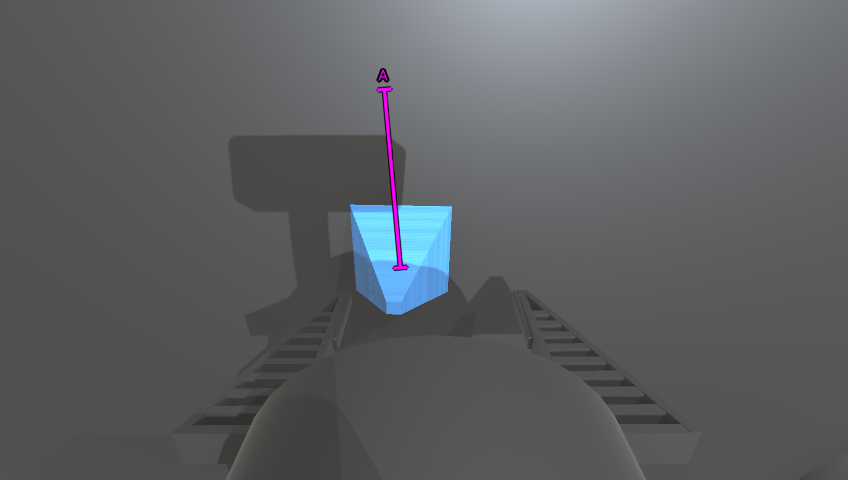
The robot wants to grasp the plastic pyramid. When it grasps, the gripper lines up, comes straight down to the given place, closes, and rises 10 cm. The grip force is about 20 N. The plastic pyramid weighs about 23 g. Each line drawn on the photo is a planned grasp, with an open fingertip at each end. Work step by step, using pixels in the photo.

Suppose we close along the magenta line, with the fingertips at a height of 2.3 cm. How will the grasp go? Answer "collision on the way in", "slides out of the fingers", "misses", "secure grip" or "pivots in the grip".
Open fingertips: [384, 89] and [400, 267]
Way in: a finger hits the plastic pyramid at [391, 301].
Answer: collision on the way in
